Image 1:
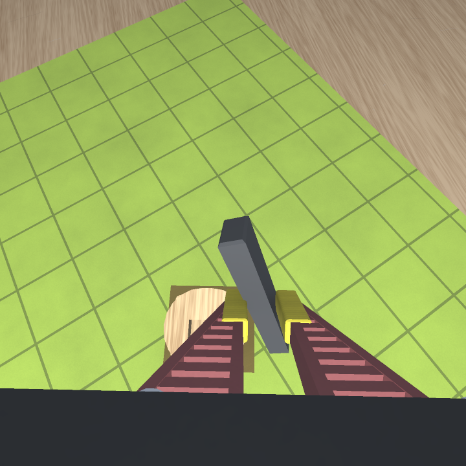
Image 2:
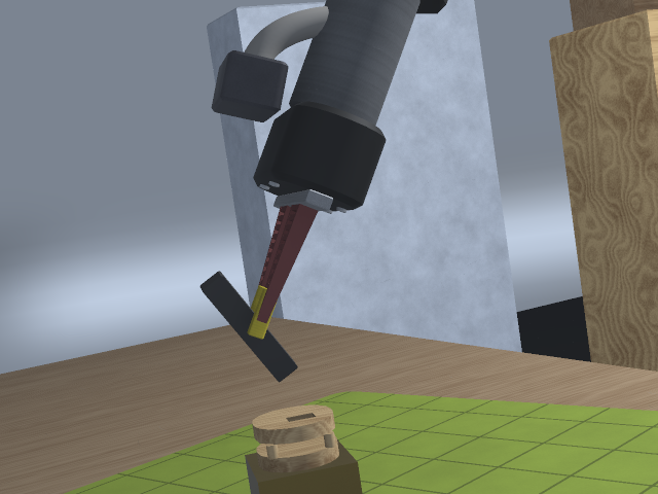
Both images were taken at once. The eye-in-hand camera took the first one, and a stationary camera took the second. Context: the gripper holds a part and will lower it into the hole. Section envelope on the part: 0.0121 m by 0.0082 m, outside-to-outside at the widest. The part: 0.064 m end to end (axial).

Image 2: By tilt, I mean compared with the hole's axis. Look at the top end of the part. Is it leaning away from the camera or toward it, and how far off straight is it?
Toward the camera, 23 degrees
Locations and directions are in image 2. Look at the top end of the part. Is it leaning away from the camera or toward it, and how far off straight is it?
Toward the camera, 23 degrees
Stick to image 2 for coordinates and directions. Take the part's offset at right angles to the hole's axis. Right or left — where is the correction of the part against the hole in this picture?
Right
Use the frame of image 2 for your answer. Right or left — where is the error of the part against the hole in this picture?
Left
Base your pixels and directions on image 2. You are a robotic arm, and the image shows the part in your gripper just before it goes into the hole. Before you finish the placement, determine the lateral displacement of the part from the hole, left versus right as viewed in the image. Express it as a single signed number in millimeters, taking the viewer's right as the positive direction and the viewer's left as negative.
-3.2 mm
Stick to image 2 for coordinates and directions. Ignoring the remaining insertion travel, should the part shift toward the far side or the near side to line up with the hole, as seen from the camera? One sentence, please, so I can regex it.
It should shift toward the near side.
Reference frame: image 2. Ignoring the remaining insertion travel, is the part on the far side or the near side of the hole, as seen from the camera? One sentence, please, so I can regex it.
It is on the far side.
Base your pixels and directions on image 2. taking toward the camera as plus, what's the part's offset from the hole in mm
-38.5 mm
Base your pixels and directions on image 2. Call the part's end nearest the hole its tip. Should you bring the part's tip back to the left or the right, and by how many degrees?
The left, 27°
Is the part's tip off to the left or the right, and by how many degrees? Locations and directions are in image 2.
The right, 27°
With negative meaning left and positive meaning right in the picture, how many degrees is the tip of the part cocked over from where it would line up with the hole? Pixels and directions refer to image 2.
27°
